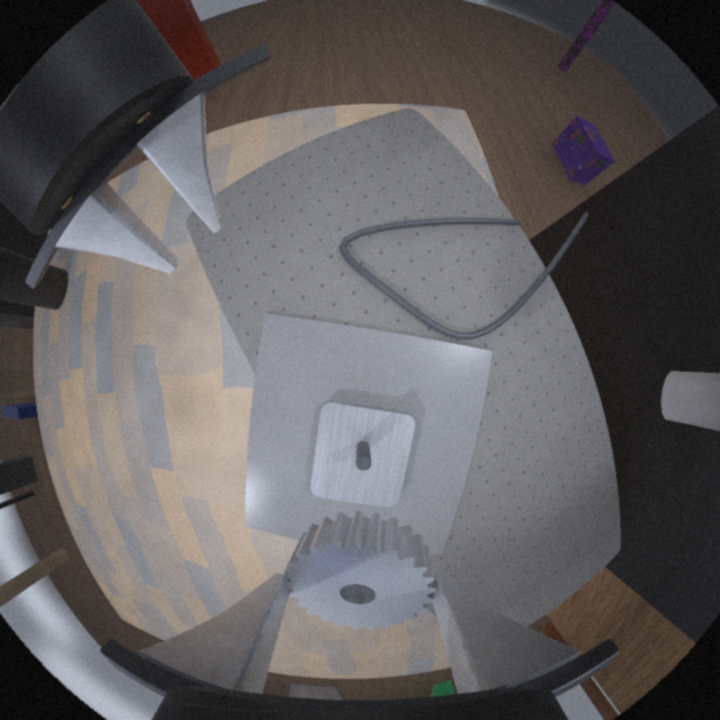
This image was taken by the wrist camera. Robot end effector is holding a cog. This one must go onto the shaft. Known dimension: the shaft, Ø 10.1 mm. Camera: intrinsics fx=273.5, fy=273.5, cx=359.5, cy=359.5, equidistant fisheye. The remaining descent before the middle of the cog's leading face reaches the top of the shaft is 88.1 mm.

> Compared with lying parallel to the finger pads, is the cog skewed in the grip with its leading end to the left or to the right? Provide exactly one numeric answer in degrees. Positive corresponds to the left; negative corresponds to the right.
-6
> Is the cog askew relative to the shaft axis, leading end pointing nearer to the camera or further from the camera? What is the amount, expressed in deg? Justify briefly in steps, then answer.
If it were straight, the cog would be seen about 42° from end-on
It's seen about 45° from end-on
Its back end leans 45 - 42 = 3° further from the camera, so its leading end points nearer to the camera
So: nearer, 3°
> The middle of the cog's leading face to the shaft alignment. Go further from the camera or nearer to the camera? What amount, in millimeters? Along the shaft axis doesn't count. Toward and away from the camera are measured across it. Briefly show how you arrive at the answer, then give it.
Leading end at (362, 562), shaft at (363, 464)
Gap along the axis ≈ 88.1 mm
Pushed straight on, it lands at (361, 467)
Its miss has a component of 3.4 px further from the camera
Scale that way ≈ 1.45 px/mm
Offset = 3.4 / 1.45 = 2.3 mm
So: nearer, 2.3 mm
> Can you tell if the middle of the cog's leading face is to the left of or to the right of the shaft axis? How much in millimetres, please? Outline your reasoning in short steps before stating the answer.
Leading end at (362, 562), shaft at (363, 464)
Gap along the axis ≈ 88.1 mm
Pushed straight on, it lands at (361, 467)
Its miss has a component of 2.3 px to the left
Scale that way ≈ 1.61 px/mm
Offset = 2.3 / 1.61 = 1.4 mm
So: left, 1.4 mm
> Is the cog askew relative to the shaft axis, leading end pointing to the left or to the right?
right
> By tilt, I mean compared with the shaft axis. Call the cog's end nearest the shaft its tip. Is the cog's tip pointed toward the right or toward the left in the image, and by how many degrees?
Toward the right, 6°
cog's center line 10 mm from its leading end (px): (359, 583)
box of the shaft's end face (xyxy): [357, 458, 369, 469]
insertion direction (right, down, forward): [0.00, 0.00, 1.00]
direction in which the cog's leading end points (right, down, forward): [0.11, -0.05, 0.99]
